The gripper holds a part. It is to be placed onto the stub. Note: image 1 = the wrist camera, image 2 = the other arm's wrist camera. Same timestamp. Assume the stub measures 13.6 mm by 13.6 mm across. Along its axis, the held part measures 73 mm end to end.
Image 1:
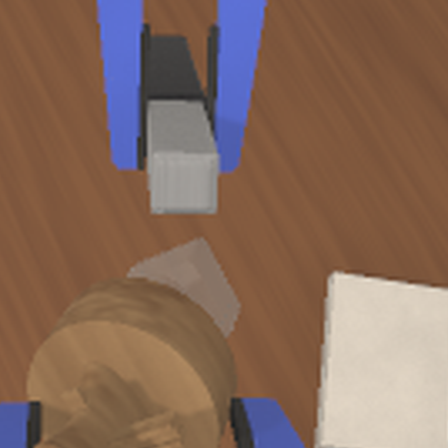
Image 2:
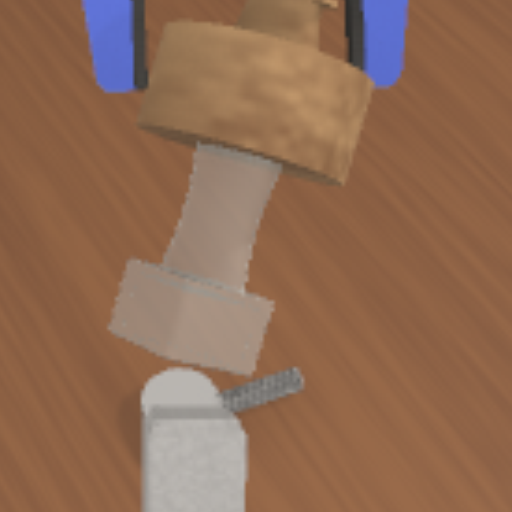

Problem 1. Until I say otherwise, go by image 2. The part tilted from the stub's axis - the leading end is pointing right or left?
Left
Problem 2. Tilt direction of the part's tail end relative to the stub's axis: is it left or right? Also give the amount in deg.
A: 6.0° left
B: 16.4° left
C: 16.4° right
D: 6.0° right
C
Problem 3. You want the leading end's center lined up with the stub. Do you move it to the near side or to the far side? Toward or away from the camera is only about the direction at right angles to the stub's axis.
Near side
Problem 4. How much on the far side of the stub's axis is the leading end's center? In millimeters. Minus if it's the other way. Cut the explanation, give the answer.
19.9
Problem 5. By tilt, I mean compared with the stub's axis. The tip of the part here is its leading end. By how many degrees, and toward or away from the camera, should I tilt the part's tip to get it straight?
1.8 degrees, away from the camera.
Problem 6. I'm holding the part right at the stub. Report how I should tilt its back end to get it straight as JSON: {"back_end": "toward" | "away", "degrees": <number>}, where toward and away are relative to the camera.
{"back_end": "toward", "degrees": 1.8}
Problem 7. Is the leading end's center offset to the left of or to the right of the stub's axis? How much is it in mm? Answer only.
Left, 2.2 mm
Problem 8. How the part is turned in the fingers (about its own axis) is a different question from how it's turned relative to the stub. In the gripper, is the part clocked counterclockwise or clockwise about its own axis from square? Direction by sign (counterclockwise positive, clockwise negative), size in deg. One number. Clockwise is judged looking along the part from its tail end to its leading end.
30.6
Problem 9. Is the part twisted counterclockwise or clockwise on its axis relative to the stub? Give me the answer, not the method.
Counterclockwise
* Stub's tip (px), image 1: (185, 187)
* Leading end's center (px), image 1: (186, 286)
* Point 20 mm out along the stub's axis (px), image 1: (193, 226)
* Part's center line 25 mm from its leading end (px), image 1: (157, 345)
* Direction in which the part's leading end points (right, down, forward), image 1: [0.31, -0.40, 0.87]
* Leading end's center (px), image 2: (179, 353)
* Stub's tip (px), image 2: (193, 412)
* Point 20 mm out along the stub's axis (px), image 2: (194, 270)
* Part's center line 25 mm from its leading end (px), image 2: (224, 201)
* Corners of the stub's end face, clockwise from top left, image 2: (149, 404), (229, 404), (240, 420), (154, 421)
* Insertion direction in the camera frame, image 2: [0.01, 0.98, 0.22]
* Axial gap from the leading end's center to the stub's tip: 5.4 mm
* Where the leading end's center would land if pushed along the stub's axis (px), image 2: (178, 387)
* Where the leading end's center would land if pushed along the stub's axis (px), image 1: (184, 275)
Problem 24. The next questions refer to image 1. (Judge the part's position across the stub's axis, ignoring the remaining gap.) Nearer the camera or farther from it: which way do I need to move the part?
Nearer the camera.
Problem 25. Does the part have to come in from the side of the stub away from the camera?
Yes
